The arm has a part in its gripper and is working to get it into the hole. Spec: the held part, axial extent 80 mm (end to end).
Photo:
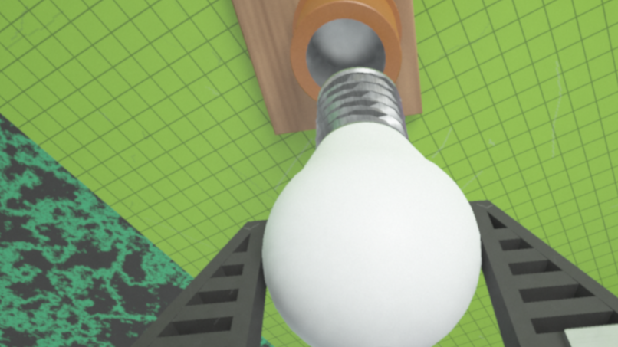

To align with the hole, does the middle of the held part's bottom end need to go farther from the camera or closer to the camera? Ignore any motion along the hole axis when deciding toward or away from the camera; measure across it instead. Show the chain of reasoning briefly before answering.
Leading end at [358, 101], hole at [346, 60]
Gap along the axis ≈ 26.0 mm
Pushed straight in, it lands at [358, 68]
Its miss has a component of 8.1 px farther from the camera
Scale that way ≈ 2.81 px/mm
Offset = 8.1 / 2.81 = 2.9 mm
Final answer: Closer
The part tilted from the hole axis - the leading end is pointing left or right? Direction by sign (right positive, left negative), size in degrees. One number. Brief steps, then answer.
Leading end at [358, 101]
50 mm back along its center line: [370, 231]
If it were straight, that would be at [358, 203]
The difference has a component of 13.0 px right
At about 4.4 px/mm, that's 13.0 / 4.4 = 3.0 mm
Its back end leans asin(3.0 / 50) = 3° that way, so its leading end points left
Final answer: -3
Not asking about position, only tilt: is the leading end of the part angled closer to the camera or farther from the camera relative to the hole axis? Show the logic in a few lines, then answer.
If it were straight, the part would be seen about 26° from end-on
It's seen about 37° from end-on
Its back end leans 37 - 26 = 11° farther from the camera, so its leading end points closer to the camera
Final answer: Closer
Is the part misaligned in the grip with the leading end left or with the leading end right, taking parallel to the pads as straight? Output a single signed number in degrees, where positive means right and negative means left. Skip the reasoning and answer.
0
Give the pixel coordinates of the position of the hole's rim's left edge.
[306, 58]
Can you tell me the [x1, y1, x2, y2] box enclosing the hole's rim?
[306, 18, 385, 97]
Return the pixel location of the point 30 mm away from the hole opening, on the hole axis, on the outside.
[344, 98]
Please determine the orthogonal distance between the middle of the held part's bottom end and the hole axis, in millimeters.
5.2
